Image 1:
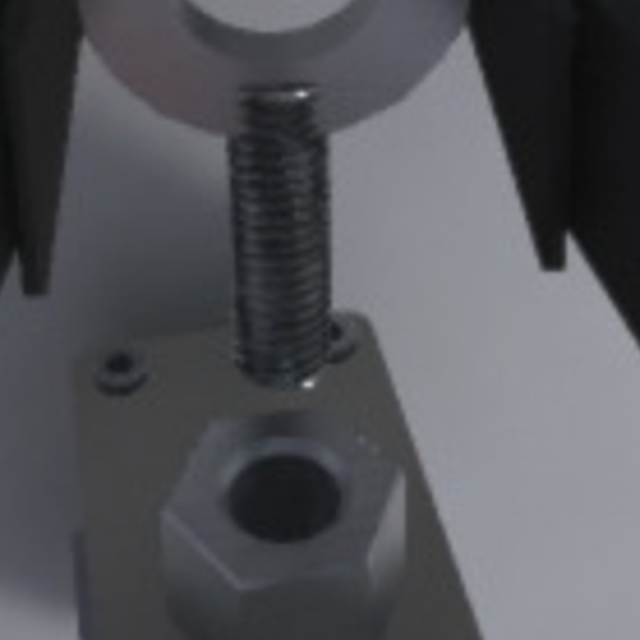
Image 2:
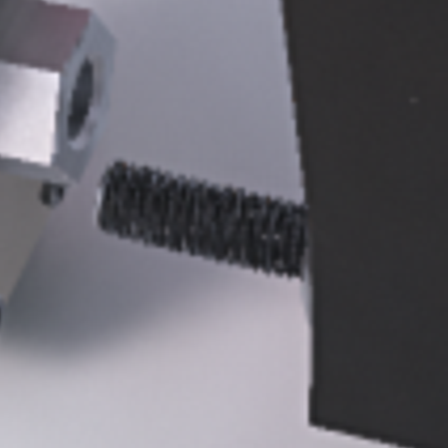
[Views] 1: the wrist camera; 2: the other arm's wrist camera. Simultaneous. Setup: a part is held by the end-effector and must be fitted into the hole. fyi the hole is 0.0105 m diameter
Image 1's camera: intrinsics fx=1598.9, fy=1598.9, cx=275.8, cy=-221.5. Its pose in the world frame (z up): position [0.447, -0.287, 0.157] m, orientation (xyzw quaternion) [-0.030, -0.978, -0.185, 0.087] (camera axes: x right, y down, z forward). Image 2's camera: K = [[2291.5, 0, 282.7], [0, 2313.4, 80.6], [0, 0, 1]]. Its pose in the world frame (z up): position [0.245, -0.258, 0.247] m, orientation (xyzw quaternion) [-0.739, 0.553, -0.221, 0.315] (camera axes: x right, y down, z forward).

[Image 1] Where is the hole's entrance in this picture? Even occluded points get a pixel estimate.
[283, 488]
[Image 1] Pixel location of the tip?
[282, 358]
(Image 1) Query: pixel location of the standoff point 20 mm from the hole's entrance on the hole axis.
[278, 312]
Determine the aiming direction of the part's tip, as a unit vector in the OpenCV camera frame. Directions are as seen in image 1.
[0.02, 0.94, 0.35]
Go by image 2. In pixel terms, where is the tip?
[106, 195]
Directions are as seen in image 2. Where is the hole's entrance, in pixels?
[86, 100]
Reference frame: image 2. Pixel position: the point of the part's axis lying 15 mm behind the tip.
[218, 222]
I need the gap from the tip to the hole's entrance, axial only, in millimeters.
2
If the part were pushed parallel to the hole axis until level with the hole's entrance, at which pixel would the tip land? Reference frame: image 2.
[88, 191]
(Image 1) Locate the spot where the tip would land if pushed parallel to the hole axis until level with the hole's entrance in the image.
[283, 378]
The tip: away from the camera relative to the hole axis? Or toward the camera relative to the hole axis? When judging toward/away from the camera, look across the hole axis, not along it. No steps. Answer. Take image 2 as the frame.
away
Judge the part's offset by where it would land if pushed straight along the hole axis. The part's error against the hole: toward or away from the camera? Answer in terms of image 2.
Away
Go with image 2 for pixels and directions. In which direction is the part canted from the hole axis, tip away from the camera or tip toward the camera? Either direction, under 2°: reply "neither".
neither
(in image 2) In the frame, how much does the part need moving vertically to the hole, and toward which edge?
11 mm, toward the top edge
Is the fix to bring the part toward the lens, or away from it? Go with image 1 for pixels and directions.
Toward the lens, 14 mm.
